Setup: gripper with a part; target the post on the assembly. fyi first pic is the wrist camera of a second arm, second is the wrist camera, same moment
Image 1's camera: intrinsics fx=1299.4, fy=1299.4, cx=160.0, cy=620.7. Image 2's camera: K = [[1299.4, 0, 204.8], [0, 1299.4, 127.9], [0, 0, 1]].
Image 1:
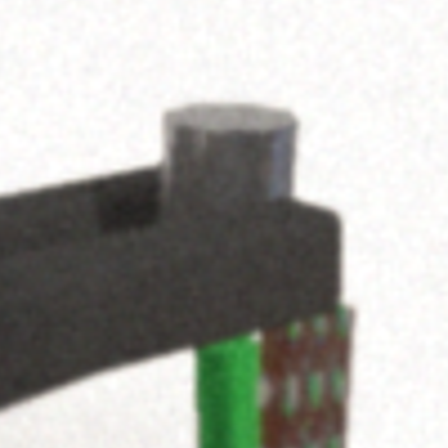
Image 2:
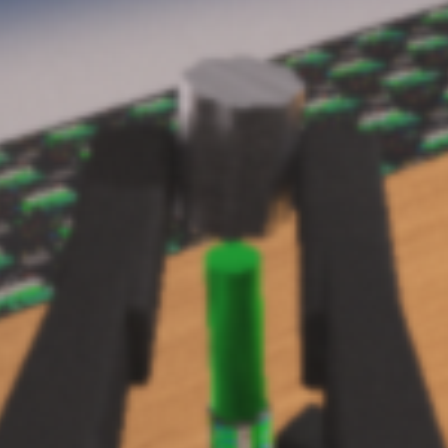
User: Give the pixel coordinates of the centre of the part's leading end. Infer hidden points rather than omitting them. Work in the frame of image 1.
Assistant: (223, 286)
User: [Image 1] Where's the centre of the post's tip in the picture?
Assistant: (224, 342)
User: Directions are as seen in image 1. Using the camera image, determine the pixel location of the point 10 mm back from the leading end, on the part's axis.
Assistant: (227, 197)
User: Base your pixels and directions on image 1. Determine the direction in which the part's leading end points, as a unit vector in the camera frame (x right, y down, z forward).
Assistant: [-0.02, 0.83, 0.55]
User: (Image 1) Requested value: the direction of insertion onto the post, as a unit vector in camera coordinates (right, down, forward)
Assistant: [0.04, 0.88, 0.47]
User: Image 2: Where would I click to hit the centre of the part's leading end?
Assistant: (231, 213)
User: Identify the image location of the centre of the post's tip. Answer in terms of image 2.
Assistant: (232, 257)
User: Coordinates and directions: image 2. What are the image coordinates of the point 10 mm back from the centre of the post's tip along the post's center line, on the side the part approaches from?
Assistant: (230, 190)
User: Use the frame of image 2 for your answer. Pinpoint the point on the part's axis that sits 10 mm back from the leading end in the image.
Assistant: (237, 144)
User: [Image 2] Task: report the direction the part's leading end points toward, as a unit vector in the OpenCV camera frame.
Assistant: [-0.07, 0.89, 0.44]
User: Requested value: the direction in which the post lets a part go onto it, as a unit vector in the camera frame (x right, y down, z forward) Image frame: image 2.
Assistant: [0.04, 0.90, 0.44]
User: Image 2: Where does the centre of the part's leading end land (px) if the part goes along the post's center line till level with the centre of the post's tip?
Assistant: (232, 257)
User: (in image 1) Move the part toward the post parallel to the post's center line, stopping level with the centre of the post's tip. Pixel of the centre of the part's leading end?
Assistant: (224, 342)
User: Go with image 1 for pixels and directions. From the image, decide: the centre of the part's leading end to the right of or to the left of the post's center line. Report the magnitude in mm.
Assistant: 0.0 mm
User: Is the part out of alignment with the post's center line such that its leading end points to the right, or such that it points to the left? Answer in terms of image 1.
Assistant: Left
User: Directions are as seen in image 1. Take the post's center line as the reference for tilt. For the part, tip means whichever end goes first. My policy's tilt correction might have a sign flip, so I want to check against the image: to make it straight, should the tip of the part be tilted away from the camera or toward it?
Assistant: The tip should be tilted toward the camera.
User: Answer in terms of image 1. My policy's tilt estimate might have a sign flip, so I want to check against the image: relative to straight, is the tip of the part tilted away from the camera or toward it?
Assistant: The tip is tilted away from the camera.
